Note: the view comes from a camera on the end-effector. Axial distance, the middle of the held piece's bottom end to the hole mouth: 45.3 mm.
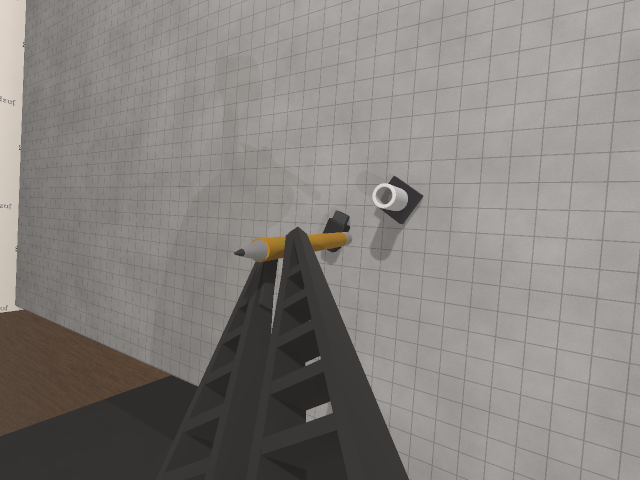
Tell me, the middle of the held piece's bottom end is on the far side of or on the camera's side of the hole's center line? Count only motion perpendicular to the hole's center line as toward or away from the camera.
Far side
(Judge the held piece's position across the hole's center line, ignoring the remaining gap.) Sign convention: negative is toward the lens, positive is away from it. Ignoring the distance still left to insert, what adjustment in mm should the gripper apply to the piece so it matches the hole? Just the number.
-1.7
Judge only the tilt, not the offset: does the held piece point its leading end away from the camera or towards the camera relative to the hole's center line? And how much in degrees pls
11° away
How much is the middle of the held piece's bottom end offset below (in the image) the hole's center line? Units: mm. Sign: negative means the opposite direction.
33.4
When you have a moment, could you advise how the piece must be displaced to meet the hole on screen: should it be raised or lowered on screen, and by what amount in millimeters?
Raised, 33.4 mm
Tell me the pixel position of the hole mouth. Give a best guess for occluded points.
(383, 195)
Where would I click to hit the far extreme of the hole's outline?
(375, 194)
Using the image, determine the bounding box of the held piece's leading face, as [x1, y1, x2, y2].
[341, 233, 351, 243]
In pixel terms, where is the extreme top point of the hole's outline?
(385, 187)
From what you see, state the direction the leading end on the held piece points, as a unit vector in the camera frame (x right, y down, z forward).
[0.36, -0.04, 0.93]
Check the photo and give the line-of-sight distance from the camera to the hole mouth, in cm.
27.2 cm
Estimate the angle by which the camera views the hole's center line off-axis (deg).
23
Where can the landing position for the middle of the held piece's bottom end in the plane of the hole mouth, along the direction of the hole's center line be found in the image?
(374, 239)
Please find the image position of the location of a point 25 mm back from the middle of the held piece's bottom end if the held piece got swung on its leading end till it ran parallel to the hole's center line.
(326, 238)
